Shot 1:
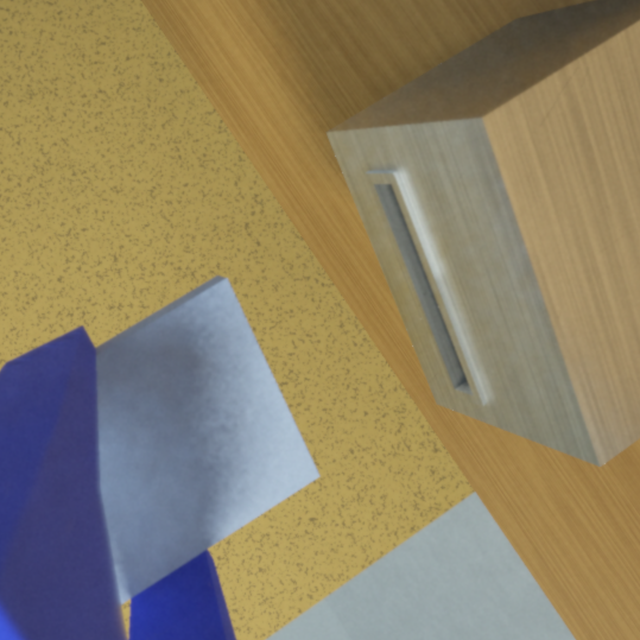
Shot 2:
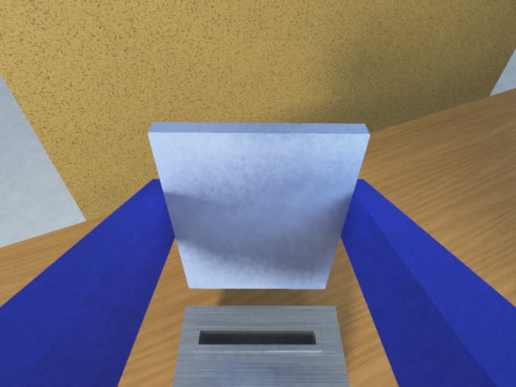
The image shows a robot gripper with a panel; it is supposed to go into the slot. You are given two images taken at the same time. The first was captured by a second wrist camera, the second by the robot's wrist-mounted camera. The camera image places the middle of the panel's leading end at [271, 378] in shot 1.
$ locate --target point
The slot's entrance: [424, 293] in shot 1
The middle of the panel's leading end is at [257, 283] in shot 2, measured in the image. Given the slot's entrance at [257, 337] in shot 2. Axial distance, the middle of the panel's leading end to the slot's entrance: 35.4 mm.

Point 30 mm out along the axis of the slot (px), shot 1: [306, 370]
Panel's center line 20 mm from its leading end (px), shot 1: [188, 430]
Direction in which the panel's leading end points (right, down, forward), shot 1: [0.85, -0.51, 0.14]
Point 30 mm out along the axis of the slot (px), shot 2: [257, 304]
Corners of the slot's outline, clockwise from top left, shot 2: [200, 330], [314, 330], [316, 344], [198, 344]
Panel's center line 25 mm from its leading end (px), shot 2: [257, 239]
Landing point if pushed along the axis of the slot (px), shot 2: [257, 324]
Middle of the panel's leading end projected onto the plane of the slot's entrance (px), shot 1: [408, 290]
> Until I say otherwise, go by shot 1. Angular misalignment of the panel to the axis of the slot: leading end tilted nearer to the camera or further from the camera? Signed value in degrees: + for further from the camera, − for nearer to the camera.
-1
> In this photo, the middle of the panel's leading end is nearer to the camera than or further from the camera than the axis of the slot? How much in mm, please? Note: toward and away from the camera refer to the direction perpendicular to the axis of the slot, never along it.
5.0 mm further
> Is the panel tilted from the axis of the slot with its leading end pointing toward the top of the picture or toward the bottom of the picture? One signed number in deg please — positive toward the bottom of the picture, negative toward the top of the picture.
1
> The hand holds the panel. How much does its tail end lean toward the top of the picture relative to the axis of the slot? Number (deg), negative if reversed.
1
